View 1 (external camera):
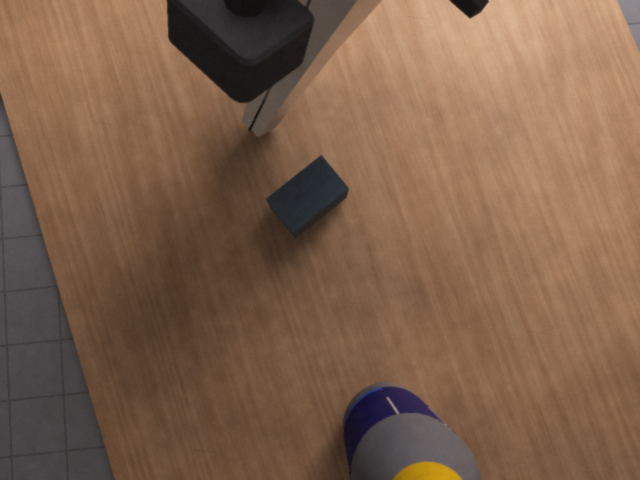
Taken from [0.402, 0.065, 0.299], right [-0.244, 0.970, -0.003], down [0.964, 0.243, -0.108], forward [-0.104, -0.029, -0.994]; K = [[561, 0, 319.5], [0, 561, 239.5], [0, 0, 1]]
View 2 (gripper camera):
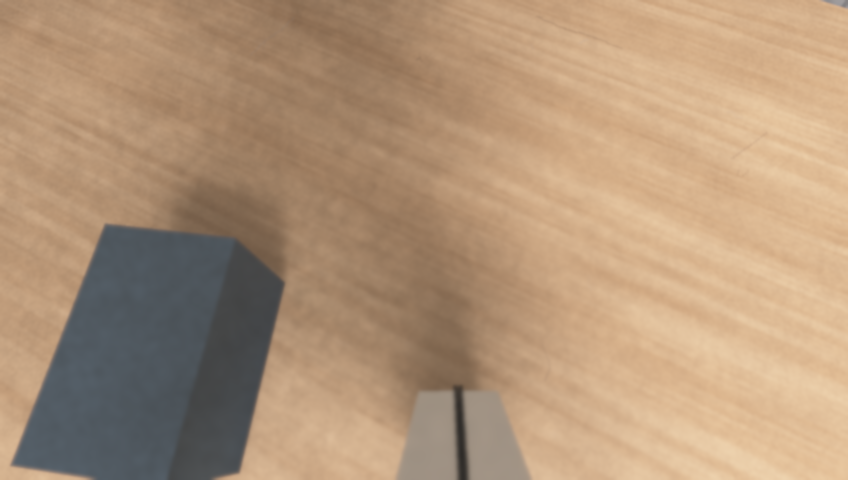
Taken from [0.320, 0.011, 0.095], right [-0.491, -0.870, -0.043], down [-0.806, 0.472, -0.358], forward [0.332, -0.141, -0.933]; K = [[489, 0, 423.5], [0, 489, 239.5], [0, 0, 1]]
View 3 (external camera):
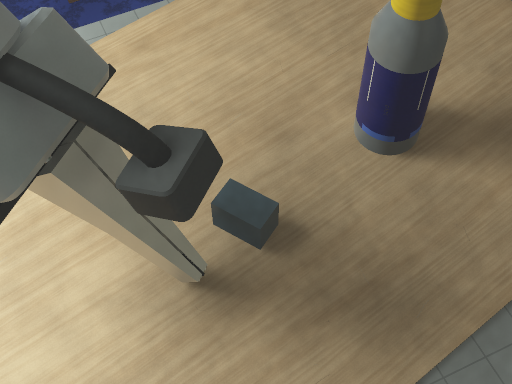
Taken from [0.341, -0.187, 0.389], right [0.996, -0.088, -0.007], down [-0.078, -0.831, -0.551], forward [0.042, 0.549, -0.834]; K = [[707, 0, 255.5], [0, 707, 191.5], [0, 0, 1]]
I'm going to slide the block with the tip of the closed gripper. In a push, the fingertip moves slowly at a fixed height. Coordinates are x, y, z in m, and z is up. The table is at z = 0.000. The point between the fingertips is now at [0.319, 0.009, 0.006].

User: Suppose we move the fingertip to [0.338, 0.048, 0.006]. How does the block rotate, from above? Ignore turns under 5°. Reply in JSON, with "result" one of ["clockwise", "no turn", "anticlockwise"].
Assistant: {"result": "clockwise"}

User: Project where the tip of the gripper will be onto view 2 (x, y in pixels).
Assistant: [205, 444]

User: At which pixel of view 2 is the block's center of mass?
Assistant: [176, 355]

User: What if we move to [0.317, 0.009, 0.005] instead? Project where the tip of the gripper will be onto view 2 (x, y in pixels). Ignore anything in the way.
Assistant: [466, 437]

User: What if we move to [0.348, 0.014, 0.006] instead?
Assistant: [356, 295]

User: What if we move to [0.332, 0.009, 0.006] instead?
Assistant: [423, 359]
